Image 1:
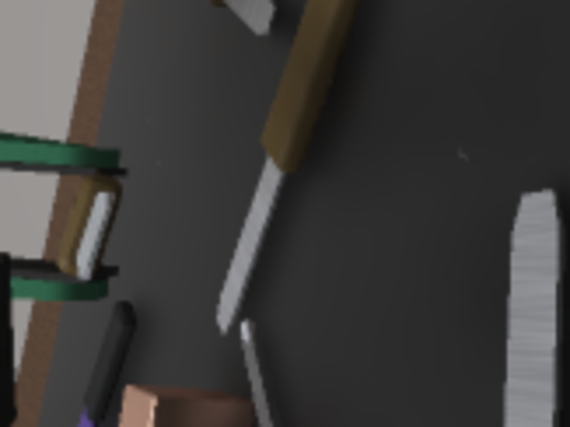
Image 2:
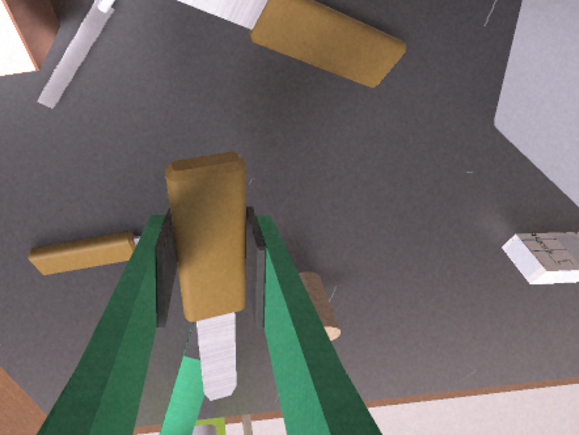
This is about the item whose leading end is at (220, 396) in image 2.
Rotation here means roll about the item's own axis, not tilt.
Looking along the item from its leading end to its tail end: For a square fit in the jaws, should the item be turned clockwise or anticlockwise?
anticlockwise
